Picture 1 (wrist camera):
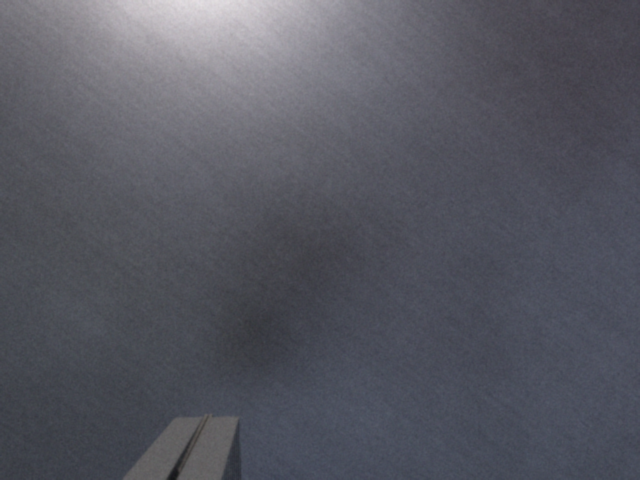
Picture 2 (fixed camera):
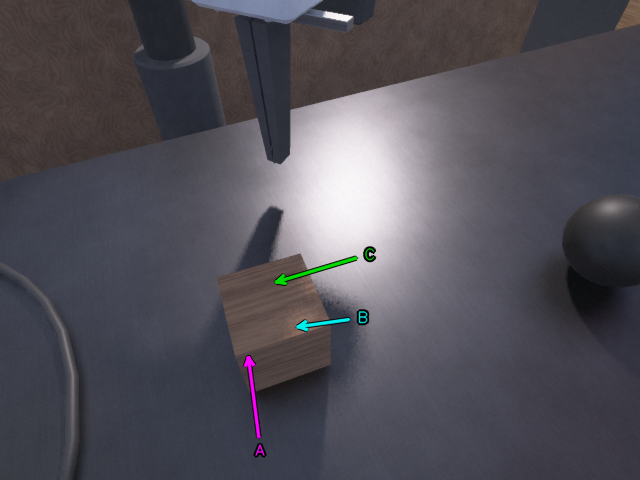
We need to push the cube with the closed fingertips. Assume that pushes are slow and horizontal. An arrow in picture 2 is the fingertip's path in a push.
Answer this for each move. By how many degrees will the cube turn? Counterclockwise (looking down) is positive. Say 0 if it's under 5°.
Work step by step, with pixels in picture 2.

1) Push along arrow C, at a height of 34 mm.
Center of mass: (275, 322)
Path: (355, 258) to (276, 281)
Looking along the push, its line passes 20 mm right of the center of mass.
Pushing on the right turns it counterclockwise.
Answer: 32
